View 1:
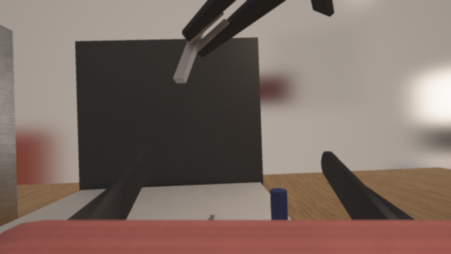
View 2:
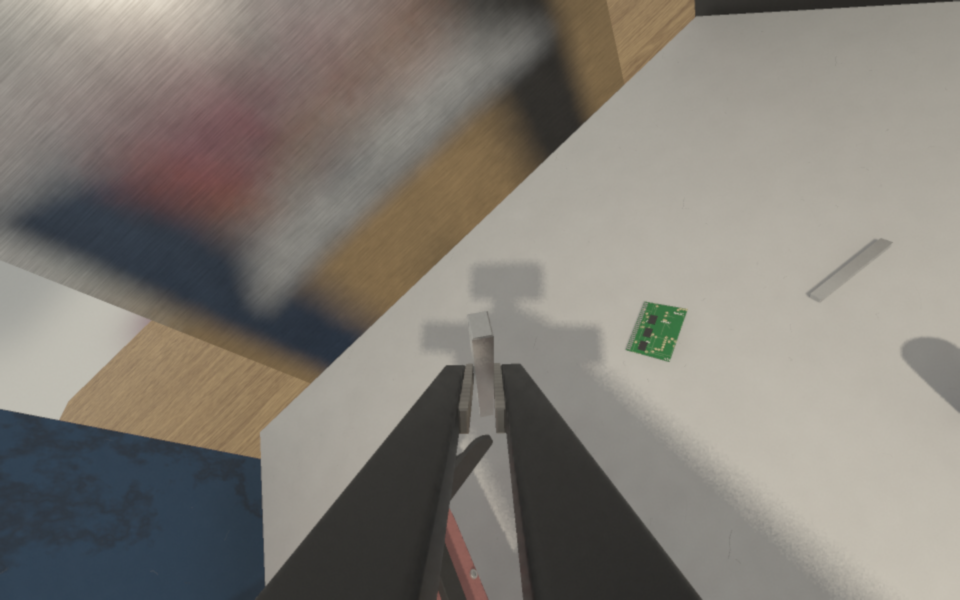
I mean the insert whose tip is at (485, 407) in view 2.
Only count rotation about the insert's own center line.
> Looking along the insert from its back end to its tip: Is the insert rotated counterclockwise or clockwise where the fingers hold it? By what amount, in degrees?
10° counterclockwise

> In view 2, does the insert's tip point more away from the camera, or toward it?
Away
